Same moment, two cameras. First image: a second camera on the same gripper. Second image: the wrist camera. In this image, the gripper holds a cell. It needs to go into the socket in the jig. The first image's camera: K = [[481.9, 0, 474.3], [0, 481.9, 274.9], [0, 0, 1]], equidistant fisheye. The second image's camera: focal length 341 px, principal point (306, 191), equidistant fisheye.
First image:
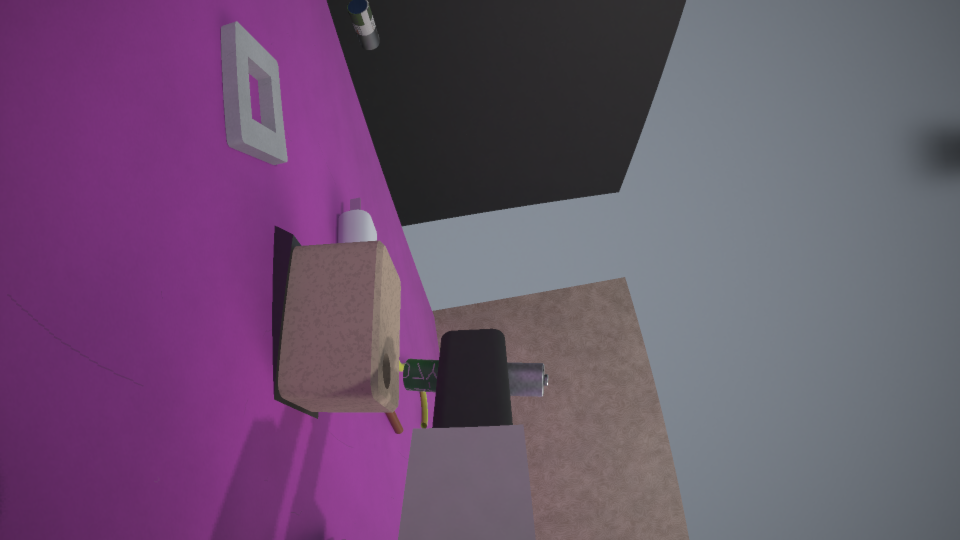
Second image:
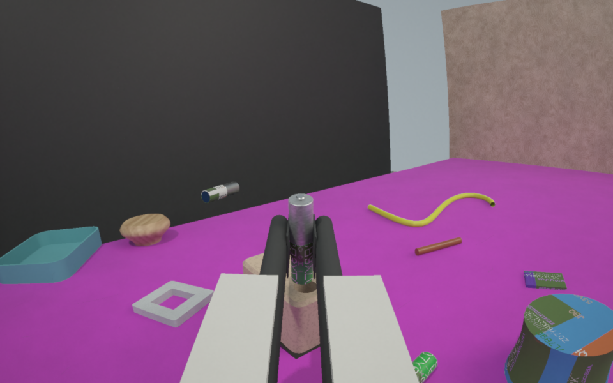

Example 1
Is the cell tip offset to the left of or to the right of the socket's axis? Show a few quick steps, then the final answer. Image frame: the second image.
Tip at (302, 277), socket at (305, 286)
Gap along the axis ≈ 7.9 mm
Pushed straight in, it lands at (301, 291)
Its miss has a component of 3.5 px left
Scale that way ≈ 1.99 px/mm
Offset = 3.5 / 1.99 = 1.8 mm
Answer: Left
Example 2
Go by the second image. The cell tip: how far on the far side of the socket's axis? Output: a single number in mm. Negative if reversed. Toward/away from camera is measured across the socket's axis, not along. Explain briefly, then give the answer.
The second image: tip at (302, 277), socket at (305, 286)
The first image: tip at (407, 374), socket at (386, 371)
Let g be the gap along the axis, d the offset away from the second image's camera, and s the offset to the right in the second image
s ≈ -1.8 mm
In the second image it looks 4.0 mm out along the axis: 0.83 g + 0.56 d = 4.0
In the first image it looks 1.3 mm across the axis (down is positive): -0.61 d + 0.8 s = 1.3
Solving: g = 7.8 mm, d = -4.5 mm
Answer: -4.5
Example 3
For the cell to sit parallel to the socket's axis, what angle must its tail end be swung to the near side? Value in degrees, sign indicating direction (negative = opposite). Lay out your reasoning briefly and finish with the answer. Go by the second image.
Tip at (302, 277)
30 mm back along its center line: (301, 226)
If it were straight, that would be at (302, 221)
The difference has a component of 4.4 px to the near side
At about 0.9 px/mm, that's 4.4 / 0.9 = 4.9 mm
Its tail end leans asin(4.9 / 30) = 9° that way, so its tip points to the far side
Answer: -9
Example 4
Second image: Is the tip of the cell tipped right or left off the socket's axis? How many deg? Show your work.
Tip at (302, 277)
30 mm back along its center line: (301, 226)
If it were straight, that would be at (302, 221)
The difference has a component of 1.5 px left
At about 2.25 px/mm, that's 1.5 / 2.25 = 0.7 mm
Its tail end leans asin(0.7 / 30) = 1° that way, so its tip points right
Answer: 1 degree right
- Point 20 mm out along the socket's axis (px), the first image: (445, 369)
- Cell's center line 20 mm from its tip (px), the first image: (467, 377)
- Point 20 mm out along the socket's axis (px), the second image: (306, 252)
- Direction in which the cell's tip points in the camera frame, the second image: [0.01, 0.89, 0.46]
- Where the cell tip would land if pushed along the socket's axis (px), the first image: (383, 375)
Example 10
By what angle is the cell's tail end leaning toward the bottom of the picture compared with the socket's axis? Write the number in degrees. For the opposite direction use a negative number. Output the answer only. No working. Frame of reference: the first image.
+5
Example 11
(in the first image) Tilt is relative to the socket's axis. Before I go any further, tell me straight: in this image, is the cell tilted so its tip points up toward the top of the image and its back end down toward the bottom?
Yes
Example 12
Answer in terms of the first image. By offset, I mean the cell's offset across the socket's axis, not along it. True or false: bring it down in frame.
False
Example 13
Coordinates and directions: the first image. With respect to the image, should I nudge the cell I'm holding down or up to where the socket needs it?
up
